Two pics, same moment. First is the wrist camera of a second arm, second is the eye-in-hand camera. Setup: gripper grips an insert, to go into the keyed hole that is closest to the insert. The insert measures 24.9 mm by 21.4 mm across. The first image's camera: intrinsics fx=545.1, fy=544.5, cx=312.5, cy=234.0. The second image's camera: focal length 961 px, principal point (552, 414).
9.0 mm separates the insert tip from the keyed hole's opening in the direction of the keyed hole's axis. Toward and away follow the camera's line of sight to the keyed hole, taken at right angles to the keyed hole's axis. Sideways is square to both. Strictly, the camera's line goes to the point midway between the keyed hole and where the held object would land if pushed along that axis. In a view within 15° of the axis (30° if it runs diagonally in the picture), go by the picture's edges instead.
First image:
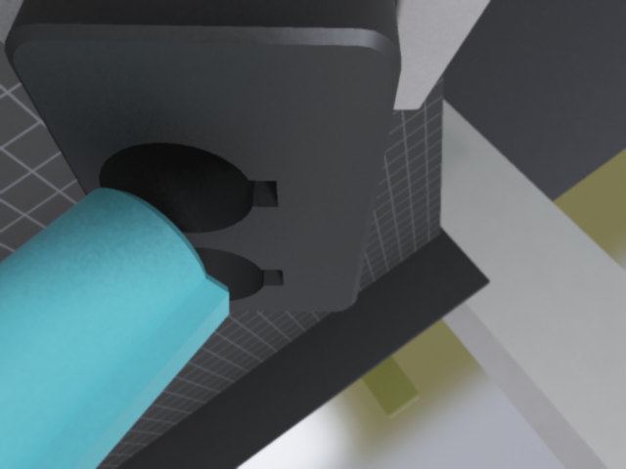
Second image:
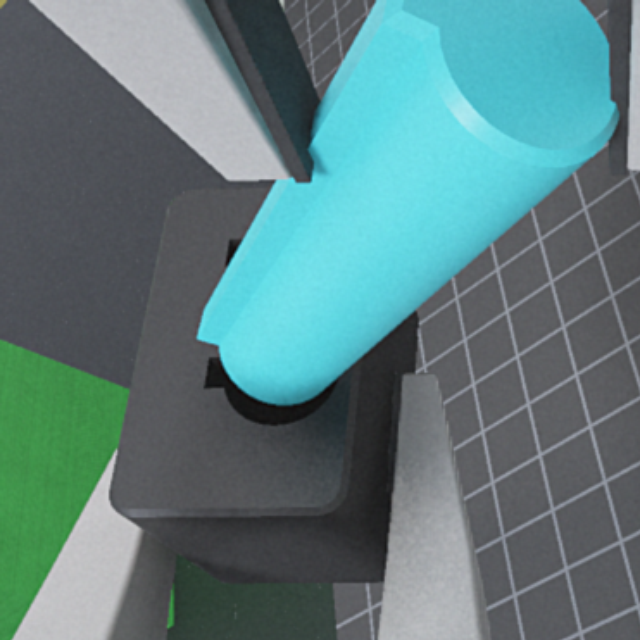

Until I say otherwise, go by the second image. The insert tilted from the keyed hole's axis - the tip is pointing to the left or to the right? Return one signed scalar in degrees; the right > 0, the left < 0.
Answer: -20
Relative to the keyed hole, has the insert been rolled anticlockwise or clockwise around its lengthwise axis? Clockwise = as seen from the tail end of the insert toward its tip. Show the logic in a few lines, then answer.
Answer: Across its tip, its midline runs from (216, 331) to (338, 366)
Matched to the keyed hole, that would run from (215, 336) to (339, 360)
So it's rolled about 5° clockwise
Final answer: clockwise
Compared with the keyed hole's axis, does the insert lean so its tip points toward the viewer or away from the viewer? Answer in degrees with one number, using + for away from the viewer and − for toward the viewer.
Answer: 27
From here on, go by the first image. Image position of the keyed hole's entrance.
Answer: (178, 193)
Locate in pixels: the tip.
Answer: (153, 245)
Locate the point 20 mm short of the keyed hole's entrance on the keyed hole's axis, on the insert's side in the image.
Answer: (157, 318)
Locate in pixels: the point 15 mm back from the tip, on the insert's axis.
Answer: (69, 322)
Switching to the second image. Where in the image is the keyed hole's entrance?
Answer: (281, 371)
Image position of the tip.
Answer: (279, 349)
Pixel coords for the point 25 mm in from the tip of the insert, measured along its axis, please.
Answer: (316, 305)
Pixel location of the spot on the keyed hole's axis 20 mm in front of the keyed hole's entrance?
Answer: (245, 319)
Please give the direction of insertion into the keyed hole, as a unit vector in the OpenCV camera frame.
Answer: [0.05, 0.41, 0.91]
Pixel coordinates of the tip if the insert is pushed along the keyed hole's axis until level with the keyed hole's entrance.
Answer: (293, 371)
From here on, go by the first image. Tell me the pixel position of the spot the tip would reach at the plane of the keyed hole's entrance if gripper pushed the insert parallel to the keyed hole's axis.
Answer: (162, 193)
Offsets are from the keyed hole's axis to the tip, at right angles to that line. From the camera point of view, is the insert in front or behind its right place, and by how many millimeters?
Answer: Behind, 0.8 mm
